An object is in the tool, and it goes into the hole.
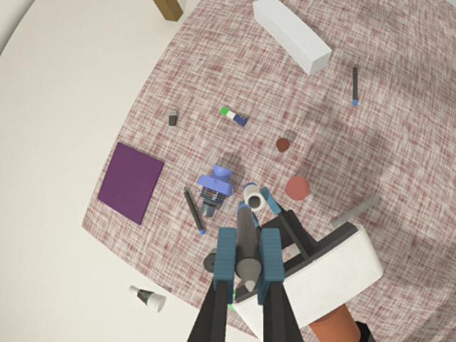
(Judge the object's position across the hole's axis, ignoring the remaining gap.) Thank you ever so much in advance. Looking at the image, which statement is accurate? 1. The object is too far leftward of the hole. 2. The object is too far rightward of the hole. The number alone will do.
1
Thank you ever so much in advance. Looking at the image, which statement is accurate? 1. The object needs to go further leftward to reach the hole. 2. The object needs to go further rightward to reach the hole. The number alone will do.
2
